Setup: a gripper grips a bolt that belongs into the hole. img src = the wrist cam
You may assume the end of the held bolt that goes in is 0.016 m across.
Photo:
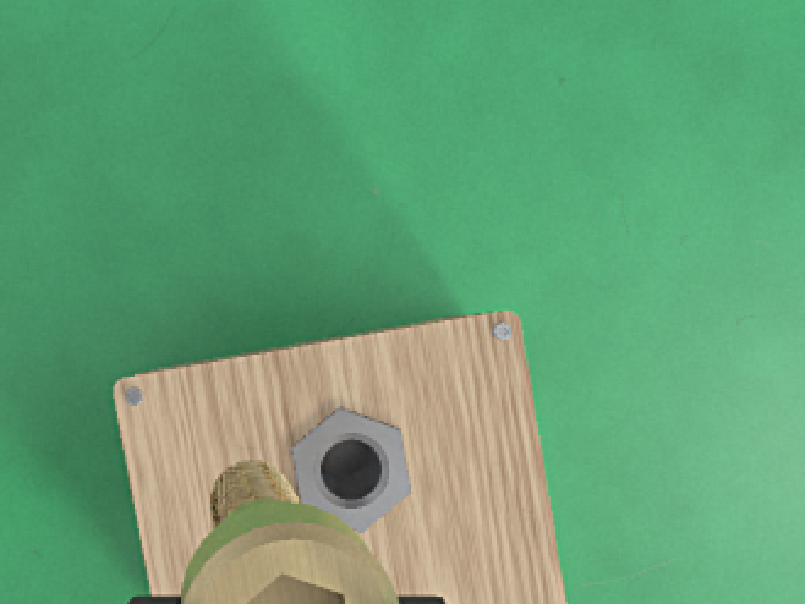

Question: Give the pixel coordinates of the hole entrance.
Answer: (351, 470)
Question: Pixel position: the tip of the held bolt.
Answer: (250, 499)
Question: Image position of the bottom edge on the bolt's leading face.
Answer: (250, 537)
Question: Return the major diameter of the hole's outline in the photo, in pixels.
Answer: 62 px
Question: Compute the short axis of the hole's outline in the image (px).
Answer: 61 px
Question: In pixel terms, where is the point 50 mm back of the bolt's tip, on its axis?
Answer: (269, 559)
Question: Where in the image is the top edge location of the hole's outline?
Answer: (351, 440)
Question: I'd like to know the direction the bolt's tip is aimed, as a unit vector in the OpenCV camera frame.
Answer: [-0.10, -0.08, 0.99]
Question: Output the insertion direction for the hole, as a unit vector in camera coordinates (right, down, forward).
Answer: [-0.01, -0.06, 1.00]
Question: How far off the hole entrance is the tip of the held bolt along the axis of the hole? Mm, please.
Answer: Hard to tell from nearly end-on: about 68 to 98 mm. A side view would settle it.
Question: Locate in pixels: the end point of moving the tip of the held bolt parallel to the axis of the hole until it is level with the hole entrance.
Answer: (262, 449)
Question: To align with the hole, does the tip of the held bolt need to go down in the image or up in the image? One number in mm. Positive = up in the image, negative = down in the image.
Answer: -6
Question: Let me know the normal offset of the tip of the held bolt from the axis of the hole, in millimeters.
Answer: 25 mm
